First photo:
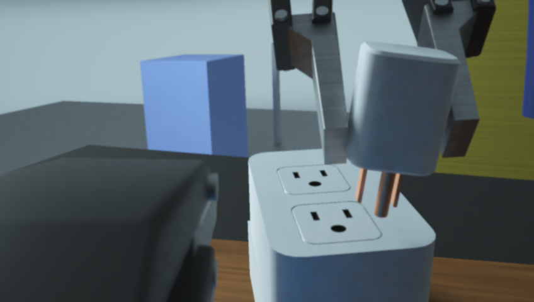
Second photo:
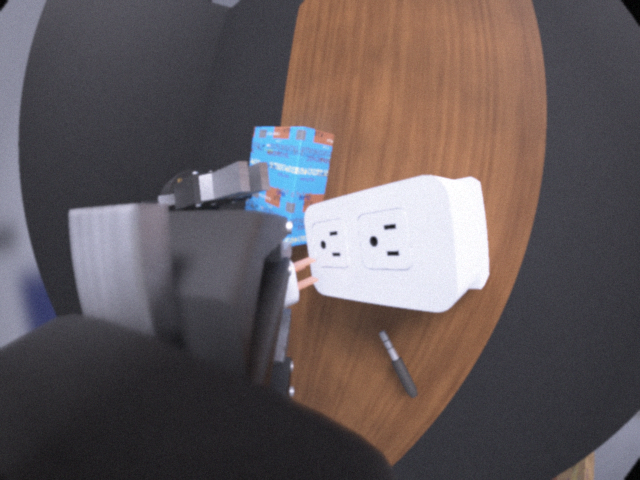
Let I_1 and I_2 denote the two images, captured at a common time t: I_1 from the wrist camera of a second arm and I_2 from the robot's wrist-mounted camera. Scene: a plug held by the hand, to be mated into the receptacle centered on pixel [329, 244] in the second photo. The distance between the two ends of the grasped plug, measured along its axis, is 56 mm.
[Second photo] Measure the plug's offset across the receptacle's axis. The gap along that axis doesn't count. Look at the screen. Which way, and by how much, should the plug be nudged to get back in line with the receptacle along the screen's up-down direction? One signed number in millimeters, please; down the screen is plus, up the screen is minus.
-11 mm

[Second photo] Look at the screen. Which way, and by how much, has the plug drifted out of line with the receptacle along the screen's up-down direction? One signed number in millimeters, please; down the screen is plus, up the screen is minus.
+11 mm

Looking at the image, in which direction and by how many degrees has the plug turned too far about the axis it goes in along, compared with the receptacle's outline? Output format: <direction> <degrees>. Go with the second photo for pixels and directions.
clockwise 10.2

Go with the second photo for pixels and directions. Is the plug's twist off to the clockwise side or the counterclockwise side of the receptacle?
clockwise

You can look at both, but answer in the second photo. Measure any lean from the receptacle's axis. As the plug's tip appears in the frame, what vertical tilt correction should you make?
Tip tilted down

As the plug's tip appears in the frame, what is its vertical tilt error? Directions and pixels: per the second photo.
Tip tilted up

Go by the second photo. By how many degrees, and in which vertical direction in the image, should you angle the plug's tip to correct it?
7.3° down

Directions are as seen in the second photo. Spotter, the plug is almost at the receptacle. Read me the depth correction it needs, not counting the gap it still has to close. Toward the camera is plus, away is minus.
+12 mm

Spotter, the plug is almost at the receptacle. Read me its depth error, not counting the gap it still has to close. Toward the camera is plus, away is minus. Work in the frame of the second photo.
-12 mm

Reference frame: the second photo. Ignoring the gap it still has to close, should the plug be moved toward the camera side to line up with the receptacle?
Yes
